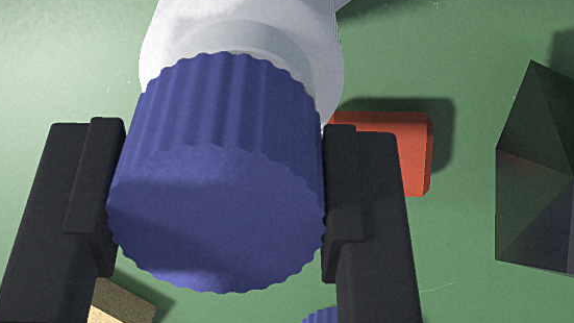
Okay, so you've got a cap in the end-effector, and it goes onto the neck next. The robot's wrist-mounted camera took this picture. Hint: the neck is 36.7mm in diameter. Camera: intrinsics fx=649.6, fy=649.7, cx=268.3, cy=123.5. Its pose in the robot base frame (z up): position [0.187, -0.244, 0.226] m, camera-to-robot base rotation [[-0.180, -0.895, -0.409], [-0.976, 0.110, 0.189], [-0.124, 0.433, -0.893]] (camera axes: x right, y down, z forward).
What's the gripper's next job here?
Swing the cap's rear end 5° closer to the camera, pivoting on its leading end. Move the cap 2.0 mm right. Then guide it straight on.
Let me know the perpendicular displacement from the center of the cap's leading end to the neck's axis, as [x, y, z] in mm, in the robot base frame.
[-0.6, -1.9, -0.3]
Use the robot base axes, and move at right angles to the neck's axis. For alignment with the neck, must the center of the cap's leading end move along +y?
No
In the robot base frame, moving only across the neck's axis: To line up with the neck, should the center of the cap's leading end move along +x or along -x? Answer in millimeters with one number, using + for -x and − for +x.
+0.6
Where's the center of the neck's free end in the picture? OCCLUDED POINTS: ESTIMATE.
(238, 118)
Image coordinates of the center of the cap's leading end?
(228, 129)
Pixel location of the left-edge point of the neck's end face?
(162, 110)
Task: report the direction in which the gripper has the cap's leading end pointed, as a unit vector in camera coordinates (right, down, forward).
[0.03, -0.63, 0.78]
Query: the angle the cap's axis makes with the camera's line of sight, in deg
40°
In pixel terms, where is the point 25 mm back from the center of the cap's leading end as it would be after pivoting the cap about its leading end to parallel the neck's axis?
(219, 202)
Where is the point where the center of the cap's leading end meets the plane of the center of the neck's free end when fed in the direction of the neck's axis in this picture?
(229, 117)
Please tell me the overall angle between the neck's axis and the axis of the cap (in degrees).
5°
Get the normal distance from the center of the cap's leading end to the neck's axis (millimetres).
2.0 mm
